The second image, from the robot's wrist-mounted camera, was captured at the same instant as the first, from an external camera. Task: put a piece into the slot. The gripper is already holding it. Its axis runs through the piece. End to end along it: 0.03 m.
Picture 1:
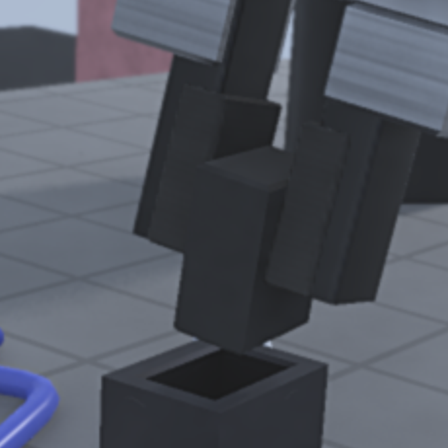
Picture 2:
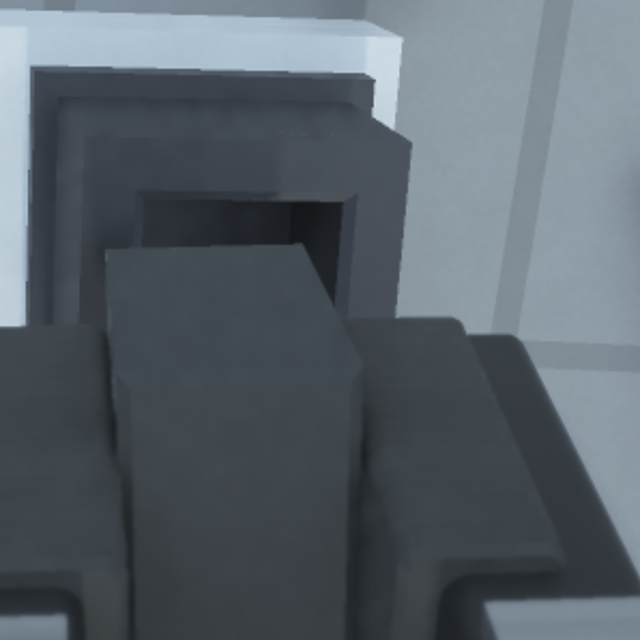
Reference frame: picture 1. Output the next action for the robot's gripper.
Swing the piece's back end 5° left and 3° away from the camera, pivoting on its leading end. Turn it 4° clockwise, as seen from its back end. Shift the piece 3.6 mm left and 2.1 mm away from the camera. Then slide it straight in.

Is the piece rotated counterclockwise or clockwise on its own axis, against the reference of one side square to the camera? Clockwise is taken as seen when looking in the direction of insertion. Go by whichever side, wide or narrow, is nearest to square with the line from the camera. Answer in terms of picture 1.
Clockwise
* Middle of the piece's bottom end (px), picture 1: (242, 328)
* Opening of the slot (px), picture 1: (218, 369)
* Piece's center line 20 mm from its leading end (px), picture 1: (259, 221)
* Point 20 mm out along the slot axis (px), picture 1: (224, 261)
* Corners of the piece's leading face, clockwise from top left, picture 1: (179, 331), (243, 304), (301, 326), (240, 355)
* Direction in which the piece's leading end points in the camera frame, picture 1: [-0.21, 0.89, 0.40]
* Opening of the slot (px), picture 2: (237, 355)
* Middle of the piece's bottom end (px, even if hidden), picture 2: (204, 394)
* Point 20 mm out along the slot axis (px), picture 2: (294, 441)
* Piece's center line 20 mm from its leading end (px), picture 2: (226, 493)
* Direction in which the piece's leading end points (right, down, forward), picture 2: [-0.05, -0.37, 0.93]
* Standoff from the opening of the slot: 8.6 mm
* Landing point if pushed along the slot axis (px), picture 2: (184, 359)
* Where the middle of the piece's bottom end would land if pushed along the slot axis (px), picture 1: (239, 374)
